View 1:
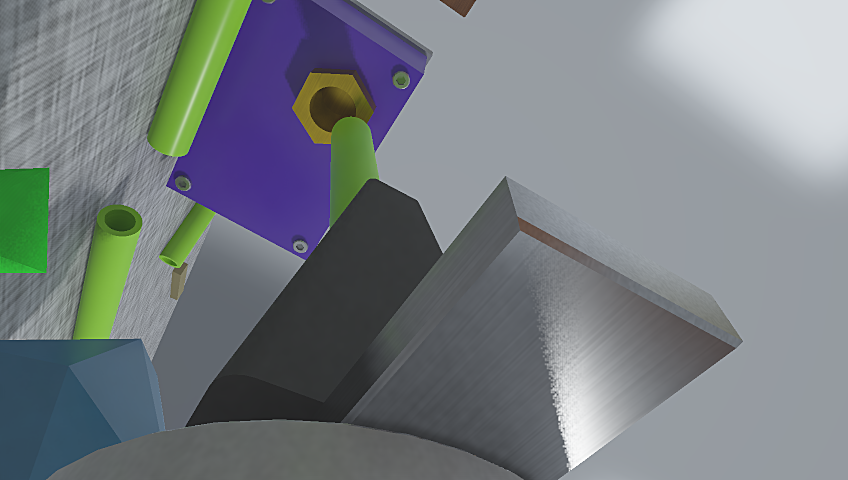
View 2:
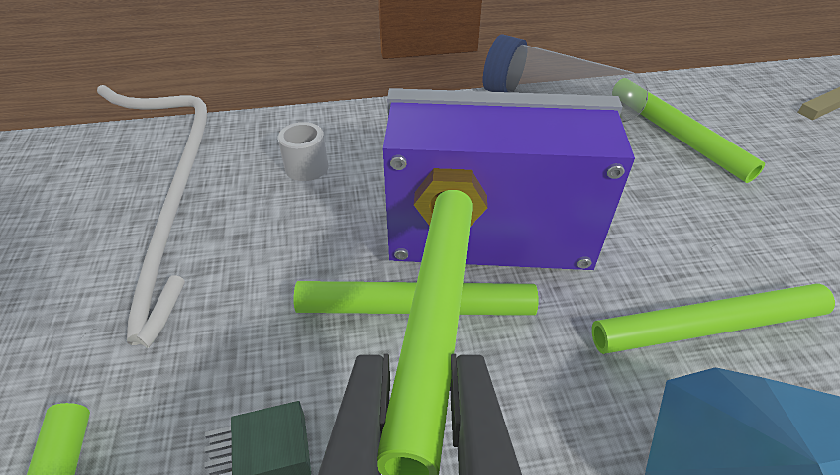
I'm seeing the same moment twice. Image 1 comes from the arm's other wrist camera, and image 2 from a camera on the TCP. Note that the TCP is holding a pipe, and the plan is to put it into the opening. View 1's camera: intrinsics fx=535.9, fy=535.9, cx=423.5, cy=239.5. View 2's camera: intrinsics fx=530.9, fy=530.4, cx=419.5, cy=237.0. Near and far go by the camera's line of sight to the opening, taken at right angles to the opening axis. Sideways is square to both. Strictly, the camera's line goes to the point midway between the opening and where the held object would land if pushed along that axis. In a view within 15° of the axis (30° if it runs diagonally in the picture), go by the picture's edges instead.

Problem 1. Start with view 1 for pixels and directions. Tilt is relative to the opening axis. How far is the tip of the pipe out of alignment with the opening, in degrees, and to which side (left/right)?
9 degrees, left
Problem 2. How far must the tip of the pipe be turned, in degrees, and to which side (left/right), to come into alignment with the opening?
9 degrees, right
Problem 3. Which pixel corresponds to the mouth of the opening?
[332, 110]
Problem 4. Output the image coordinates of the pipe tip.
[351, 136]
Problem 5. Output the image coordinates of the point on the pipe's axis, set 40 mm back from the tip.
[355, 186]
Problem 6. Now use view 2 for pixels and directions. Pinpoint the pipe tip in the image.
[453, 205]
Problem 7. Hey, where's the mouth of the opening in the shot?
[450, 206]
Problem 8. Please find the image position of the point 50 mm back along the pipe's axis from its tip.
[435, 305]
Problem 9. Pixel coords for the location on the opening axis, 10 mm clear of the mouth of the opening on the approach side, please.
[450, 225]
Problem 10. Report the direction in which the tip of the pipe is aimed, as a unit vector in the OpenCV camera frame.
[0.15, -0.59, 0.79]
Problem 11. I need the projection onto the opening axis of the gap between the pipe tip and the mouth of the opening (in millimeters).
9.8 mm
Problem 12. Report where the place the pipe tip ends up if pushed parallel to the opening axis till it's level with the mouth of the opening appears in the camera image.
[453, 187]
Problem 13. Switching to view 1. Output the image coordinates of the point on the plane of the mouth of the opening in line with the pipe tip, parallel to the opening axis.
[355, 127]
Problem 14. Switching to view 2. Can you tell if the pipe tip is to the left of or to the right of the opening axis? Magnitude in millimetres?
right, 1.0 mm
